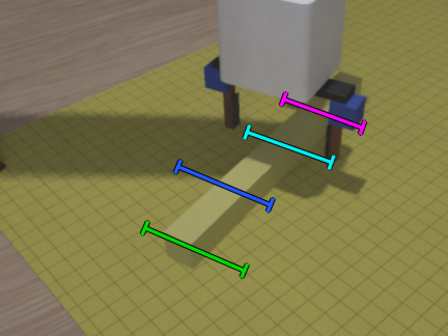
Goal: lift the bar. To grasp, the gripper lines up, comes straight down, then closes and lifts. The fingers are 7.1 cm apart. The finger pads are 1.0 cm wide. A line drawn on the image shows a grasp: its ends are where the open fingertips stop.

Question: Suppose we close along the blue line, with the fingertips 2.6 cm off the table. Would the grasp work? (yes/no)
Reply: no
